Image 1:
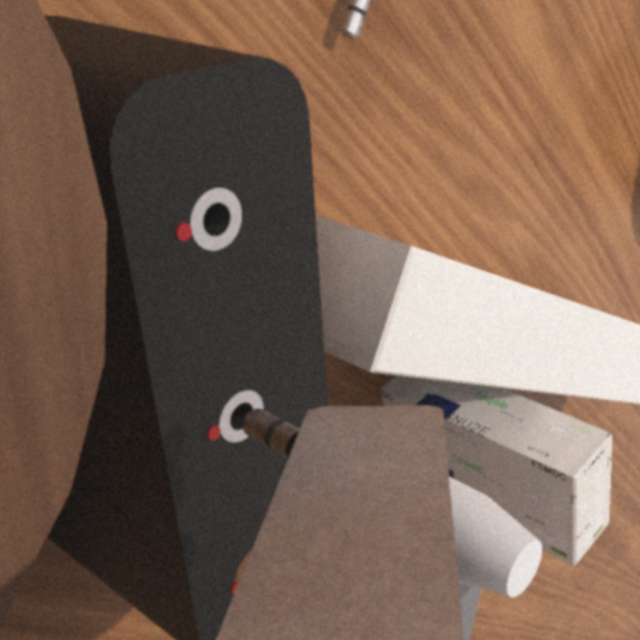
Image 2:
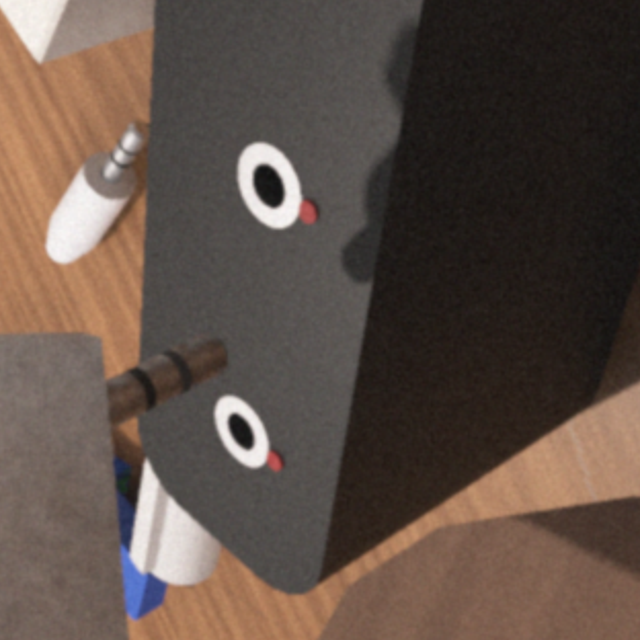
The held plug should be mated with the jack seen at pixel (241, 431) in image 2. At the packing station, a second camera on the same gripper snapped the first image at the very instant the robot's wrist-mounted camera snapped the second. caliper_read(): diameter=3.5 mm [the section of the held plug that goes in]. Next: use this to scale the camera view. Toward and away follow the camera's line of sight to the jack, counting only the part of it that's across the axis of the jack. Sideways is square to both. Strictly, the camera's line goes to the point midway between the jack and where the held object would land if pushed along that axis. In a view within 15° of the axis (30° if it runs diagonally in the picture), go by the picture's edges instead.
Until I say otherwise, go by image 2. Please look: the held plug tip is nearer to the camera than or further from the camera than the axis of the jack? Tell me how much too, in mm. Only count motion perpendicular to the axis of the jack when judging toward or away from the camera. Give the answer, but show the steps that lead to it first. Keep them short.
Image 2: leading end at (217, 350), jack at (241, 431)
Image 1: leading end at (251, 420), jack at (216, 219)
Let g be the gap along the axis, d the offset away from image 2's camera, and s the offset downward in image 2
s ≈ -7.2 mm
In image 2 it looks -1.5 mm out along the axis: 0.84 g + 0.54 d + 0.02 s = -1.5
In image 1 it looks 20.6 mm across the axis (down is positive): -0.99 d - 0.12 s = 20.6
Solving: g = 11.2 mm, d = -19.9 mm
So: nearer, 19.9 mm
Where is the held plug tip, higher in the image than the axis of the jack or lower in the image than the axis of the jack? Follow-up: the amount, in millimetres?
higher, 7.2 mm
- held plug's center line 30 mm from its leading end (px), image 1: (453, 529)
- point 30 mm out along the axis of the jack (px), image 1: (411, 291)
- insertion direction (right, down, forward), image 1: [-0.78, -0.34, 0.53]
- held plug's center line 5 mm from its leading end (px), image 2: (169, 374)
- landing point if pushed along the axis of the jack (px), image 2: (317, 301)
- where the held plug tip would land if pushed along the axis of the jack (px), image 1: (191, 387)
